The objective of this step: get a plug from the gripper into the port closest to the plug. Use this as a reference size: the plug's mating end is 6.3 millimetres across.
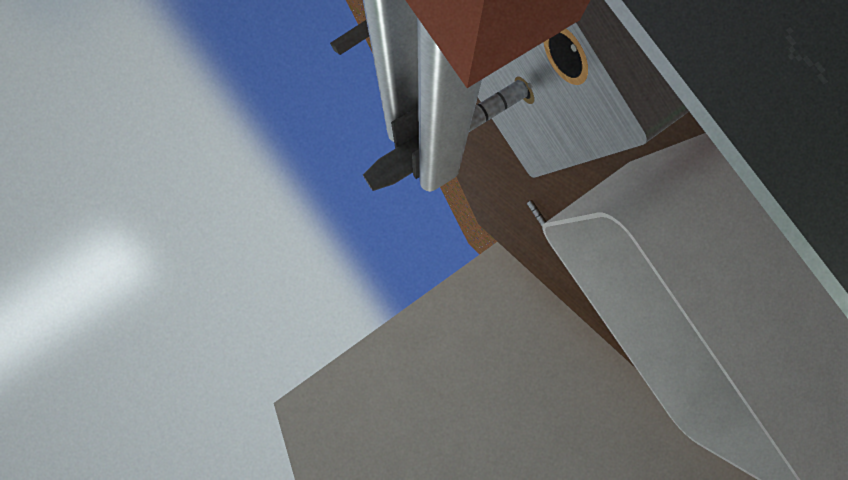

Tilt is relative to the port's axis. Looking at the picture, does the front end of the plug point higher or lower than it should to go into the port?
lower
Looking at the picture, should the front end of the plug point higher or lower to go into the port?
higher
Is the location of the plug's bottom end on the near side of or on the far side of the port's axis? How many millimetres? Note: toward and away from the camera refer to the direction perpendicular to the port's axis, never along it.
near side, 5.9 mm
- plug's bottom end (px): (523, 87)
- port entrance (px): (524, 90)
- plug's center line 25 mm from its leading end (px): (461, 125)
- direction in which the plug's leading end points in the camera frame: [0.84, -0.53, 0.10]
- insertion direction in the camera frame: [0.81, -0.58, 0.10]
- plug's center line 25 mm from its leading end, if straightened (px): (464, 128)
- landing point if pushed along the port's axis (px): (529, 83)
